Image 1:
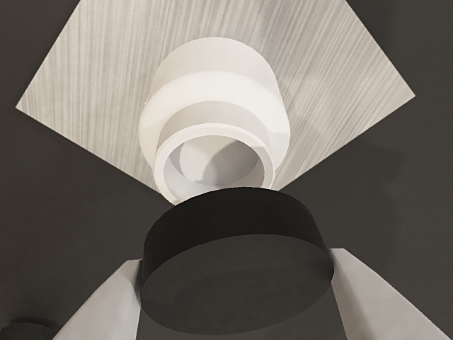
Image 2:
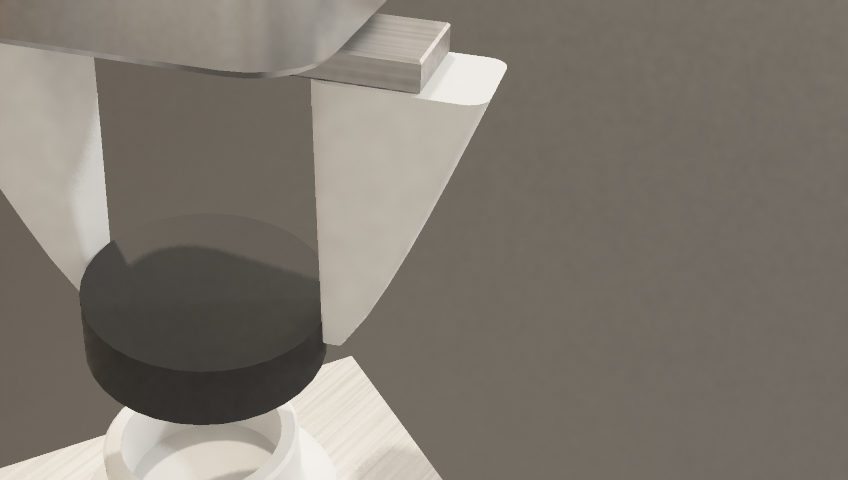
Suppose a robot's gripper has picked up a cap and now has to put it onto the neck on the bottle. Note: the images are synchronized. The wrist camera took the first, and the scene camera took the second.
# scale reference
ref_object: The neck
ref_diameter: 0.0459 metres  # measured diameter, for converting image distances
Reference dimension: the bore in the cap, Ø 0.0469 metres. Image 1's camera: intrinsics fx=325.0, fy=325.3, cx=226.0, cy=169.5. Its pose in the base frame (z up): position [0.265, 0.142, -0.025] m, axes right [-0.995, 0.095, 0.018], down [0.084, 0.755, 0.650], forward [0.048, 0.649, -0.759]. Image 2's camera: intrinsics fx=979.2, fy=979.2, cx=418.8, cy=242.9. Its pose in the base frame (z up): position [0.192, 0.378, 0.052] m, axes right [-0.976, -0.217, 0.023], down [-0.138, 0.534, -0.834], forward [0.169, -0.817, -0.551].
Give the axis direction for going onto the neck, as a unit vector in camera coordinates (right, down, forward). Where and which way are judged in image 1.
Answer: [-0.02, -0.65, 0.76]
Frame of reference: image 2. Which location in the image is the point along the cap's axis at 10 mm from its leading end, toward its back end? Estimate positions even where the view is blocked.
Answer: (209, 302)
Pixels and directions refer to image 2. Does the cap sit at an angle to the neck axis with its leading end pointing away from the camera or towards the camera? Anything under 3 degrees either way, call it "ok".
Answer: Away
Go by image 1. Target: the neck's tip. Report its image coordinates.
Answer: (214, 176)
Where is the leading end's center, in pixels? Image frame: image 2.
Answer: (209, 337)
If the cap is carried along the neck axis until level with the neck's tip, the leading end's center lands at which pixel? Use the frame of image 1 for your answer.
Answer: (229, 178)
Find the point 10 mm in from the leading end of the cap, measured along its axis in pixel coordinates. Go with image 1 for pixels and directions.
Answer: (236, 277)
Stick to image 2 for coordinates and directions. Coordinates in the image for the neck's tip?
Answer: (202, 432)
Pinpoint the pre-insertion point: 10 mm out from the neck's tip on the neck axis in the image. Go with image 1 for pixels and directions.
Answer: (213, 195)
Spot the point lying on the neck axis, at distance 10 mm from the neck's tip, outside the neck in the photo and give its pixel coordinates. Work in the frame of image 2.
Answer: (197, 401)
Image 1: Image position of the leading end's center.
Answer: (231, 247)
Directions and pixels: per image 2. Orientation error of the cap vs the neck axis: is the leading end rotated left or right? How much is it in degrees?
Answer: Left, 4.7 degrees
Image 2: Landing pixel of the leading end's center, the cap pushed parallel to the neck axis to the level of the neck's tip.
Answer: (221, 440)
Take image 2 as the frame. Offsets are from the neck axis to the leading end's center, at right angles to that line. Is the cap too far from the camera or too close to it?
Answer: Too close to the camera, by 3.7 mm.
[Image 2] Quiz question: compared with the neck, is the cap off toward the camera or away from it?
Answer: Toward it
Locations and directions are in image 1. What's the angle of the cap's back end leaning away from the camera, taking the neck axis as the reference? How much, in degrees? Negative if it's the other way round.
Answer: 1.2
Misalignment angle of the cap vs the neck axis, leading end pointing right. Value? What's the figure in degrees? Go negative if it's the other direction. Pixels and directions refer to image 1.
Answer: -6.4
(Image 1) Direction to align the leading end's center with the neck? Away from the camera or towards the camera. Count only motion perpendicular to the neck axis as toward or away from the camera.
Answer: Towards
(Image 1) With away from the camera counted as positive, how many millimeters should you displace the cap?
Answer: -0.8 mm
